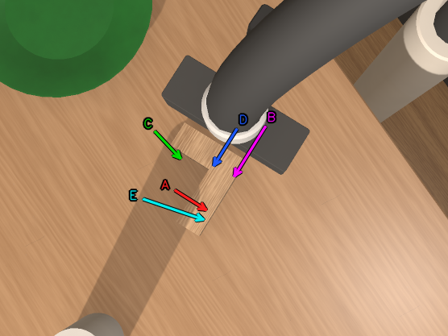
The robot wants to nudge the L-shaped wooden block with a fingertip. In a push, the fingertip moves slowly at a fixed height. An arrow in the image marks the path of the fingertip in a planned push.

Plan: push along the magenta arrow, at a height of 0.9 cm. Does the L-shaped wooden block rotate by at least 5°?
Yes
